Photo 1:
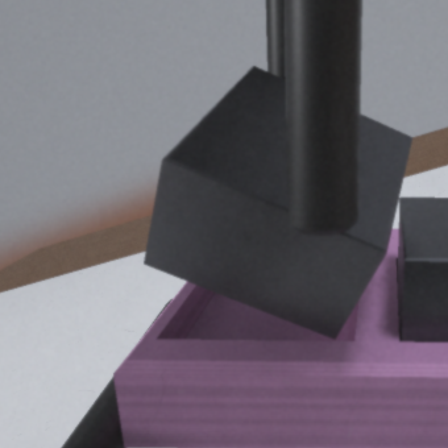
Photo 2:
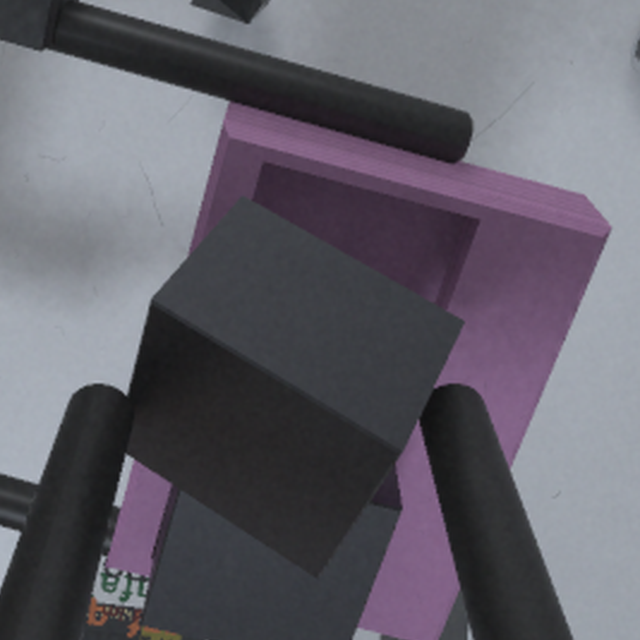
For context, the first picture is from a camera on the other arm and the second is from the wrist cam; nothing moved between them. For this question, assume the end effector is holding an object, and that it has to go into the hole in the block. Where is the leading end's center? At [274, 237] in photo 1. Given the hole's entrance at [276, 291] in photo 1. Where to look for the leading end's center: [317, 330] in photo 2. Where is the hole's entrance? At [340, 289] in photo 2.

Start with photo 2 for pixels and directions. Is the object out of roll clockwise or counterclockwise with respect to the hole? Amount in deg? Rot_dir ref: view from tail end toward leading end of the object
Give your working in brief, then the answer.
Across its leading end, its midline runs from [218, 272] to [420, 391]
Matched to the hole, that would run from [216, 279] to [424, 385]
So it's rolled about 5° clockwise
=> clockwise, 5°

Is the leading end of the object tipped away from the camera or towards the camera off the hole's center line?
towards

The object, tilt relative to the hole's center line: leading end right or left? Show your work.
Leading end at [317, 330]
20 mm back along its center line: [250, 433]
If it were straight, that would be at [320, 410]
The difference has a component of 72.9 px left
At about 8.11 px/mm, that's 72.9 / 8.11 = 9.0 mm
Its tail end leans asin(9.0 / 20) = 27° that way, so its leading end points right
=> right

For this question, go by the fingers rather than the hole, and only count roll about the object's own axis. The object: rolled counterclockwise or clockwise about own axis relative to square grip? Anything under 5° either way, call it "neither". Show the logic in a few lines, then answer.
Across its leading end, its midline runs from [218, 272] to [420, 391]
Square in the fingers, that would run from [216, 294] to [428, 370]
So it's rolled about 16° clockwise
=> clockwise
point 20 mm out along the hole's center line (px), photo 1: [271, 197]
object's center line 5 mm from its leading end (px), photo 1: [281, 219]
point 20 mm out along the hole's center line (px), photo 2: [346, 354]
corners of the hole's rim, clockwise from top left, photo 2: [262, 161], [480, 219], [411, 407], [208, 355]
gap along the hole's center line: 13.3 mm
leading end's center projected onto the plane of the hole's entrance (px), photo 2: [315, 289]
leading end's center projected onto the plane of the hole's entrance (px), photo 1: [277, 300]

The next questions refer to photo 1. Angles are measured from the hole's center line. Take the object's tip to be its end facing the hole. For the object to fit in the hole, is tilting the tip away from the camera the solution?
No

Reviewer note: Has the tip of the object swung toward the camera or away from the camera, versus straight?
The tip has swung 26° away from the camera.
